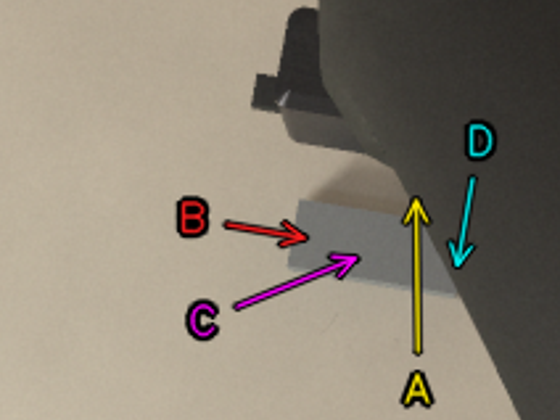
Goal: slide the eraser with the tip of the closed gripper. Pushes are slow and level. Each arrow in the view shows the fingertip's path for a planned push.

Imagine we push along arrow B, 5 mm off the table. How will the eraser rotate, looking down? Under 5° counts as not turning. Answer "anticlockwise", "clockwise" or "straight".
straight
